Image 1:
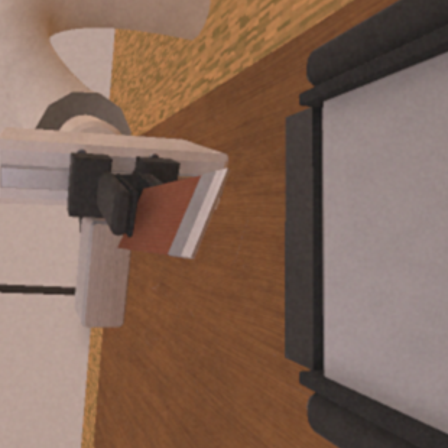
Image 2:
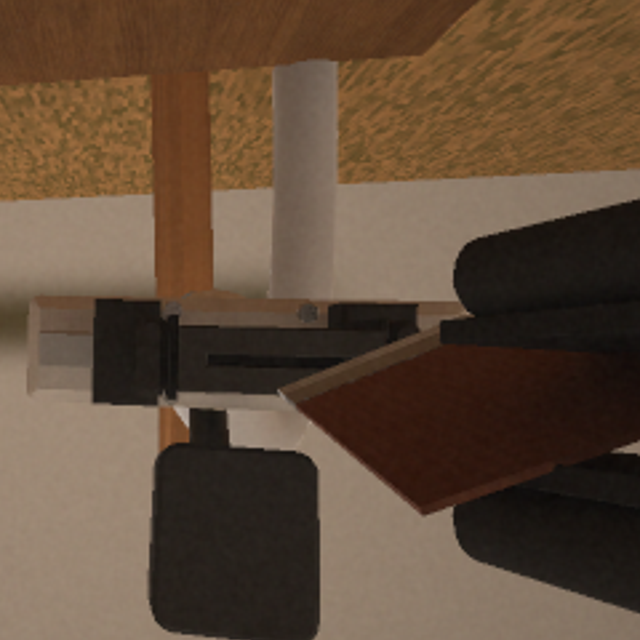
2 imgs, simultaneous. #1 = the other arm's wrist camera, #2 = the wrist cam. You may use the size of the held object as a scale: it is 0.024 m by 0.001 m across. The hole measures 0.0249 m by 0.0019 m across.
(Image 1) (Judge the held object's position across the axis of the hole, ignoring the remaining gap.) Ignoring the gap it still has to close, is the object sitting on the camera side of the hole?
No
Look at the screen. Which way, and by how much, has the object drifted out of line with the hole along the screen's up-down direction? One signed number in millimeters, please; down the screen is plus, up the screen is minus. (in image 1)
-5 mm
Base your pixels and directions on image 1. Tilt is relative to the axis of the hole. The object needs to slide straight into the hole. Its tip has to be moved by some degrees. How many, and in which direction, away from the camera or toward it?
5 degrees, toward the camera.
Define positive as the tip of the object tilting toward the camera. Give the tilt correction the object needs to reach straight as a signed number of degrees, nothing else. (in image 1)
5
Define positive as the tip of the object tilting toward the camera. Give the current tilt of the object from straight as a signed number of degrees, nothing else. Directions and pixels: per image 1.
-5
